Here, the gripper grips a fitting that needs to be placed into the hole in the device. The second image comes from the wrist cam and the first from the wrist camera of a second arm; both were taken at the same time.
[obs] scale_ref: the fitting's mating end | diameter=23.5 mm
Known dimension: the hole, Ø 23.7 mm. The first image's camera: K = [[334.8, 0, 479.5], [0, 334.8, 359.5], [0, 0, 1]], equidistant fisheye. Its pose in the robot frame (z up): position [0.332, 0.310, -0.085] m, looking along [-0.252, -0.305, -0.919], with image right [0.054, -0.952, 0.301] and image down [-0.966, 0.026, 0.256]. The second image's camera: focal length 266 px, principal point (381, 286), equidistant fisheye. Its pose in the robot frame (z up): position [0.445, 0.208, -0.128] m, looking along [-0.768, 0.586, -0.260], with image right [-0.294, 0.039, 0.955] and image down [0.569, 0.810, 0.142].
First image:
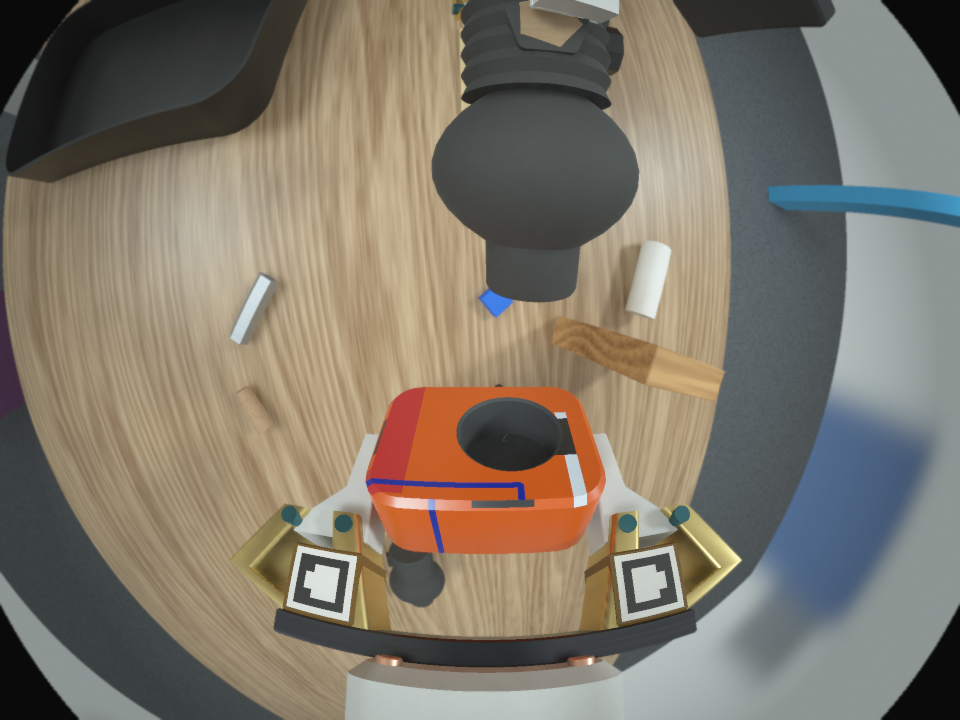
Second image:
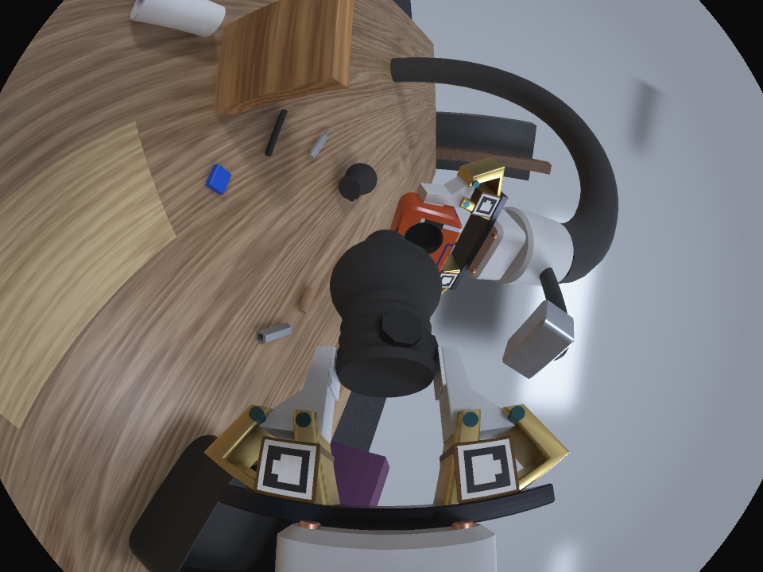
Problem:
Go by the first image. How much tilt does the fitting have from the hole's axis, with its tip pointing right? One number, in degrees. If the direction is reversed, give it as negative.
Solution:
0

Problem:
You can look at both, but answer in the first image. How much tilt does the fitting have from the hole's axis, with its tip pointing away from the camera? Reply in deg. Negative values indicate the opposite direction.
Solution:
+1

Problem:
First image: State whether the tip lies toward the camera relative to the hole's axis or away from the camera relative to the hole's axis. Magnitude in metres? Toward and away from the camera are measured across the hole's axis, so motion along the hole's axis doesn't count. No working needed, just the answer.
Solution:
0.0261 m away

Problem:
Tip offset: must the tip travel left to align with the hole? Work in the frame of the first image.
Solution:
yes

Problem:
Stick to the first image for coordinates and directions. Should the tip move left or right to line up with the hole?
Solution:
left
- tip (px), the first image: (530, 285)
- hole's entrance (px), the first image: (509, 430)
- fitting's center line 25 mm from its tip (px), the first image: (535, 189)
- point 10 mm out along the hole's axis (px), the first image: (511, 396)
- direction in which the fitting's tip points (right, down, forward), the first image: [0.01, 0.84, 0.54]
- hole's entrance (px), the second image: (423, 239)
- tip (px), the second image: (385, 247)
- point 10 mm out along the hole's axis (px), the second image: (424, 249)
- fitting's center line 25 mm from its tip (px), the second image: (385, 281)
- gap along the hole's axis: 0.0260 m
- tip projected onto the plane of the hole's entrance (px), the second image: (386, 221)
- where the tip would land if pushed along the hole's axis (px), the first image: (525, 369)

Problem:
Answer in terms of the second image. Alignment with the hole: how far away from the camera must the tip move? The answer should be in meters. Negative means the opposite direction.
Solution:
+0.0152

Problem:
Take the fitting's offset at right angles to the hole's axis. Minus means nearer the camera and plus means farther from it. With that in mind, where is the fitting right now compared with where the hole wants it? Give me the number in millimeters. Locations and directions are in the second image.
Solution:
-15.2 mm
